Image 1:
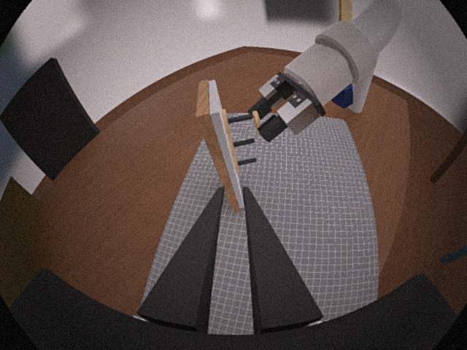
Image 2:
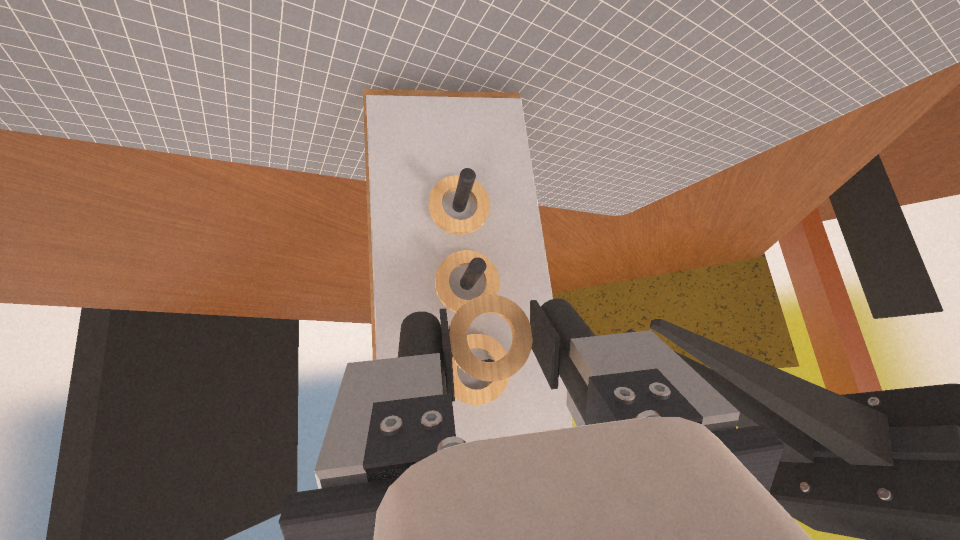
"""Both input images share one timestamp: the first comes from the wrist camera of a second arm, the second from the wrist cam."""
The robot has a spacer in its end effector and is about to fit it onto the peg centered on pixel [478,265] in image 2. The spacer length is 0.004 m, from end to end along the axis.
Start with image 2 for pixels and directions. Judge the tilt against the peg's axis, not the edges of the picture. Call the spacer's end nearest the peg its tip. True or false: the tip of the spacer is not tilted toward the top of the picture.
False
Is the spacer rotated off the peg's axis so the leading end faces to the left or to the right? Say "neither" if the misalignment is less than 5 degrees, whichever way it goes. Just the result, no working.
neither
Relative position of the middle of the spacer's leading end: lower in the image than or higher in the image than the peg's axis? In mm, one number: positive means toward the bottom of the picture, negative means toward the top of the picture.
27.4
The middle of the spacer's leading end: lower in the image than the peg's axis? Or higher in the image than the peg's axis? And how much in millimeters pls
27.4 mm lower
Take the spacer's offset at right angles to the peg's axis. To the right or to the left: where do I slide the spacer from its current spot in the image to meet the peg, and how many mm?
To the left, 3.3 mm
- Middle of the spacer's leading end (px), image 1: (255, 123)
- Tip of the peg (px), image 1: (254, 140)
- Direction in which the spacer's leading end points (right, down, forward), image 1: [-0.97, 0.24, 0.09]
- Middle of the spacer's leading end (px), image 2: (489, 337)
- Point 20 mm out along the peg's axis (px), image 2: (488, 249)
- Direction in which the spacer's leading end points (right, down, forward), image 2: [-0.19, 0.20, 0.96]
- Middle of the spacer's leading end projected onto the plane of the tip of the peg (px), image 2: (487, 337)
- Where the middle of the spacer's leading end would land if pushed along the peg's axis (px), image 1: (252, 123)
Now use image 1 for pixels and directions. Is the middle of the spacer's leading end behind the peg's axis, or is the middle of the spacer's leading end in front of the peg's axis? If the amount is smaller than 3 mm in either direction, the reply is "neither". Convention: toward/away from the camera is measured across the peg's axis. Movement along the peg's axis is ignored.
In front
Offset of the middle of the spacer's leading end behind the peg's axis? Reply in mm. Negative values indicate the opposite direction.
-17.8
